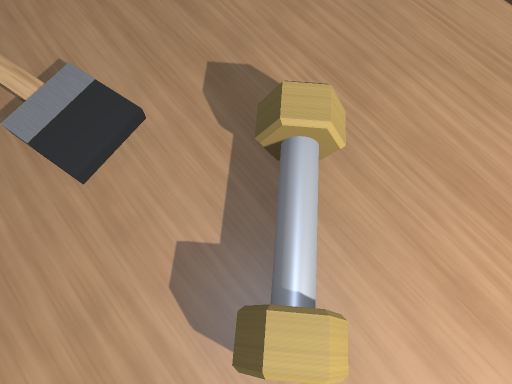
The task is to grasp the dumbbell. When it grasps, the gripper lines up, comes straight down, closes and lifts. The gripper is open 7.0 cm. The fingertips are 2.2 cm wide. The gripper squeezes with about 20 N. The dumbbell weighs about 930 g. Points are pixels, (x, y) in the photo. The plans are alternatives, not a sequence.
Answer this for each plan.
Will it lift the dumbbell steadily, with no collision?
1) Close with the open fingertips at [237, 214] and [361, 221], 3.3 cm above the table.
No.
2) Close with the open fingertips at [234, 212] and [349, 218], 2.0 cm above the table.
Yes.
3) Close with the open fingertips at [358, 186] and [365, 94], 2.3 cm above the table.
No.
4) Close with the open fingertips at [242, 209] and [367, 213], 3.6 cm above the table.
No.
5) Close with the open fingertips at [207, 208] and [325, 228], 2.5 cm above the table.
Yes.
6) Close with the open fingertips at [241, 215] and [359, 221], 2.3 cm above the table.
Yes.
